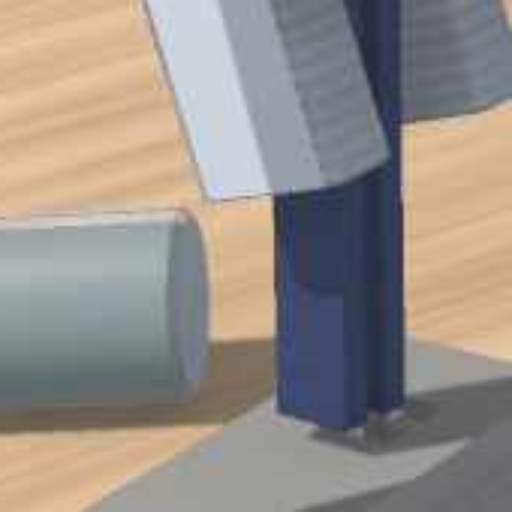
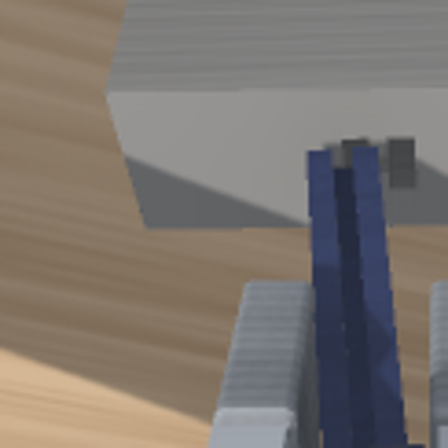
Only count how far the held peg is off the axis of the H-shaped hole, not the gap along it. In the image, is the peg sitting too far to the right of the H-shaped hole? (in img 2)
No
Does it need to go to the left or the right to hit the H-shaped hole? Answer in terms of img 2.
right
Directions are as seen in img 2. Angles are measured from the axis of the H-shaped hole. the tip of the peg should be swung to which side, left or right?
right
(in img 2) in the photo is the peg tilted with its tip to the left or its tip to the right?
left
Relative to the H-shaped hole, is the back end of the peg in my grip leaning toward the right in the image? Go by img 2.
Yes
